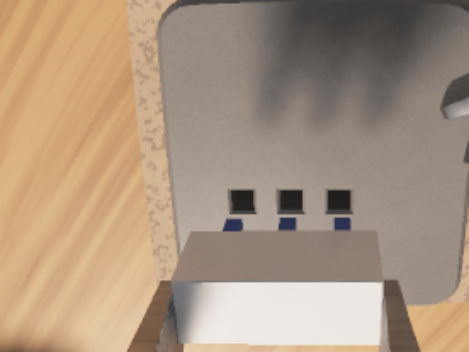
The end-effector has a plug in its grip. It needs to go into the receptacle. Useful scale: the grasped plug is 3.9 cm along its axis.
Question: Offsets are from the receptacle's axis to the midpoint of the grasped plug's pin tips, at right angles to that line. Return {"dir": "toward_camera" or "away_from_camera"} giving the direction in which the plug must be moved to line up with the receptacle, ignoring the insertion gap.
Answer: {"dir": "away_from_camera"}

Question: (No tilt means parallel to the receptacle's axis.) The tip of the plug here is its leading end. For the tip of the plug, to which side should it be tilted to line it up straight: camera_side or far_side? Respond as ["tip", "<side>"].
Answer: ["tip", "camera_side"]

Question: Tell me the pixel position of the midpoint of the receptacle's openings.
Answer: (290, 201)

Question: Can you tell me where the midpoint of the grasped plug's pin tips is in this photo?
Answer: (288, 225)

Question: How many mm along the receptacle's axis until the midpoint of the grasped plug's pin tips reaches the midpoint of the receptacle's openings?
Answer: 18.9 mm

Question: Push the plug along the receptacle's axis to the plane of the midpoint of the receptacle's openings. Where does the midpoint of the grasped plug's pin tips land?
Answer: (291, 191)

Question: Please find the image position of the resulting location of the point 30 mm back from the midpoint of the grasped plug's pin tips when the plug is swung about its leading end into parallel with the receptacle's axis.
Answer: (281, 295)
